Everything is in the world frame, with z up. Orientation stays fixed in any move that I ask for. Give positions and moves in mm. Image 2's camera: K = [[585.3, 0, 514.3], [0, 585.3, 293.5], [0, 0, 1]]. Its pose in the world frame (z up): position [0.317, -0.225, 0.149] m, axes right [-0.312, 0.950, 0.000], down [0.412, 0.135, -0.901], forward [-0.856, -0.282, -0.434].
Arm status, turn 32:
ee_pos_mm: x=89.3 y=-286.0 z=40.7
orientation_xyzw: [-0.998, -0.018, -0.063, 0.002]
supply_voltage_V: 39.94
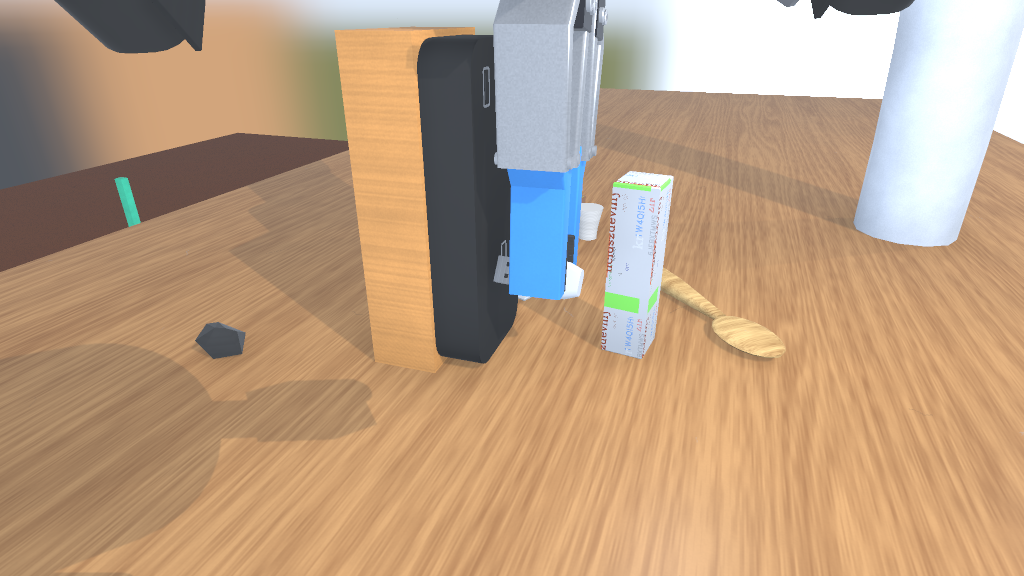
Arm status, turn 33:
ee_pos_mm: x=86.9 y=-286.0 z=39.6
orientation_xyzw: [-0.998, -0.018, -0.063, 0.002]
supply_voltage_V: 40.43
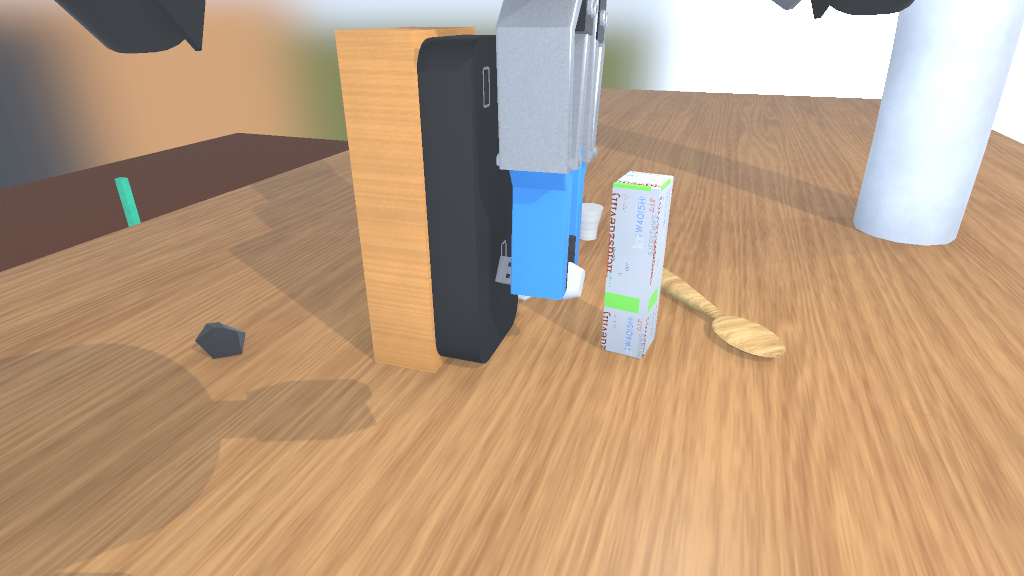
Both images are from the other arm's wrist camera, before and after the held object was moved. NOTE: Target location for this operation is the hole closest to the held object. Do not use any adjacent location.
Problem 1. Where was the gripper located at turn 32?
x=89.3 y=-286.0 z=40.7

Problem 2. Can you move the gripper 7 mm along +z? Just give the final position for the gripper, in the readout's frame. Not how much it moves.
x=86.9 y=-286.0 z=46.6

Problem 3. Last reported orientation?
[-0.998, -0.018, -0.063, 0.002]
